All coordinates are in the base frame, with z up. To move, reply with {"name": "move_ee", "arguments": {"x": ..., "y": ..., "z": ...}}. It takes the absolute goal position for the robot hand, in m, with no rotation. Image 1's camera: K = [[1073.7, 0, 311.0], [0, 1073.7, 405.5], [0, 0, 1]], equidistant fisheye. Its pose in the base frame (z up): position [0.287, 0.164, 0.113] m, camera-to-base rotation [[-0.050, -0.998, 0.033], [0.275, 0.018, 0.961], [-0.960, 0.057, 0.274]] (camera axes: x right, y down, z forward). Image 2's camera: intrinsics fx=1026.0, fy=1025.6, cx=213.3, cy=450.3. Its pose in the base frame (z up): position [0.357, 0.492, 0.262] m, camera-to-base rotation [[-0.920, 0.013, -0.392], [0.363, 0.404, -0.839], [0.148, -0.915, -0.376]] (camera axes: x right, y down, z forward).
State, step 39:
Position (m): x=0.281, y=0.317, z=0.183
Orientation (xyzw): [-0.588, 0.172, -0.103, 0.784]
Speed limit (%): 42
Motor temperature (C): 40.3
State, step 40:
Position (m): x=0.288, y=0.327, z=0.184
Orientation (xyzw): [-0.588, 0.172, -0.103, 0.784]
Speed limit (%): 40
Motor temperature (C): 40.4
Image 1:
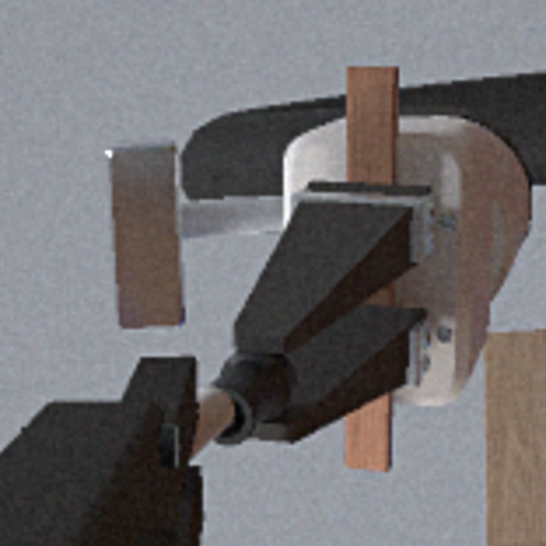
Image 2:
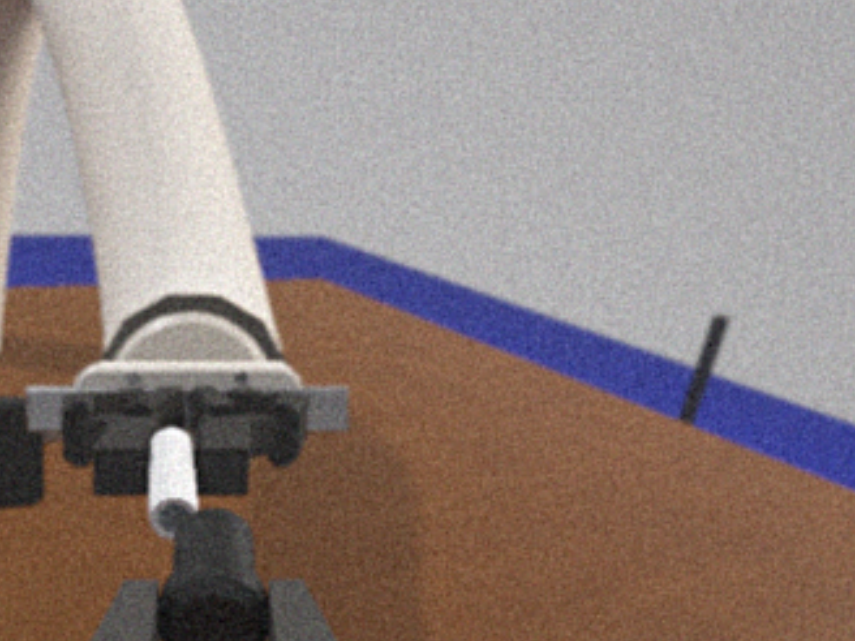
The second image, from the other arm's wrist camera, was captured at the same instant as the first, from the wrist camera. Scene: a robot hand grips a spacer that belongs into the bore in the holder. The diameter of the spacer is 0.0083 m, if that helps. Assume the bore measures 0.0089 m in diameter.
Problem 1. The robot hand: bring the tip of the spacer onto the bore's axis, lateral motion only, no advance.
{"name": "move_ee", "arguments": {"x": 0.282, "y": 0.329, "z": 0.188}}
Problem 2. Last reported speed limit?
40%
